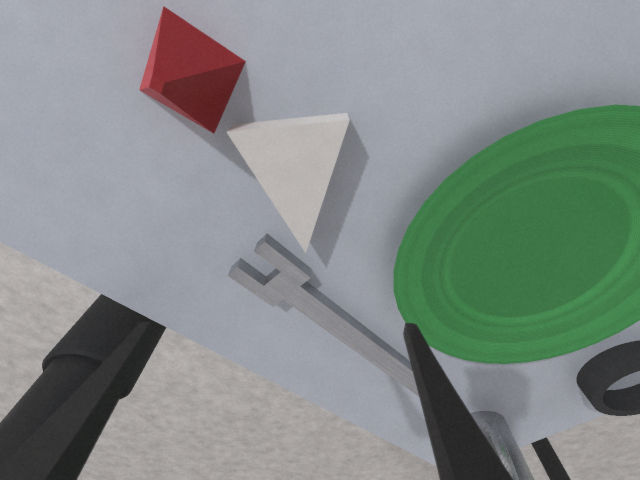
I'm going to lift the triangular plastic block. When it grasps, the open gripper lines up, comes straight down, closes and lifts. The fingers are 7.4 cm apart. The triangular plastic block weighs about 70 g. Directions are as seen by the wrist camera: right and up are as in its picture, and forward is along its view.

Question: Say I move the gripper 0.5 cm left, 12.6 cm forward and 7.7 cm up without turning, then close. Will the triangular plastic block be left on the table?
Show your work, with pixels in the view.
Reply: Open fingertips: (242, 166) and (348, 166)
Their height above the table: 0.7 cm
Way in: clear.
The fingers overlap it by 1.5 cm from their tips.
Width at the pads: 5.2 cm
Once gripped, the pads press on it about 20° from head-on.
Weight: about 70 g
Center of mass: (295, 169), 0.1 cm horizontally from the middle of where it's gripped
The pads can hold that.
Answer: No

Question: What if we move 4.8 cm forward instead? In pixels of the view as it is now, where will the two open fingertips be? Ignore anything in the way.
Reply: (210, 297) and (375, 298)

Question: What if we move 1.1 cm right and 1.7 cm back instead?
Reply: (159, 347) and (469, 348)

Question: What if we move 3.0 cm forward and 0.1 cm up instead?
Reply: (193, 304) and (383, 305)
